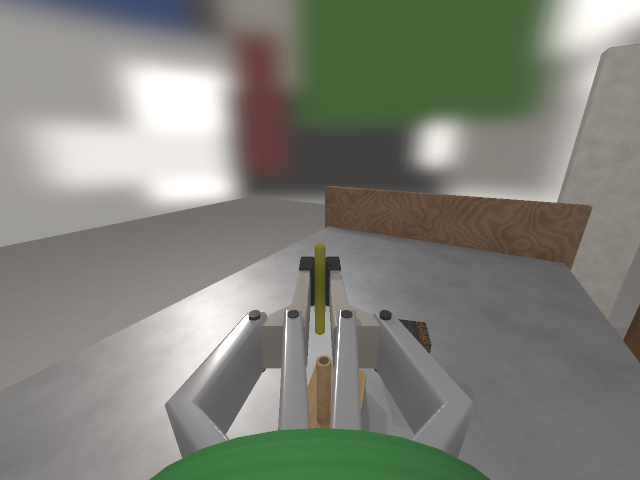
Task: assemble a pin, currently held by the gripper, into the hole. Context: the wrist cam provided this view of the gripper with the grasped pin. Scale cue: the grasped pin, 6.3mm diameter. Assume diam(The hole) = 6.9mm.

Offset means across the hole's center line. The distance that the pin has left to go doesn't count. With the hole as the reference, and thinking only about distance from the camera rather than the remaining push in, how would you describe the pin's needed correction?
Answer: Further from the camera
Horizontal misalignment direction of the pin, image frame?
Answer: left
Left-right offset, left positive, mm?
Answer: 2.5 mm
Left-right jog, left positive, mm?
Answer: -2.5 mm
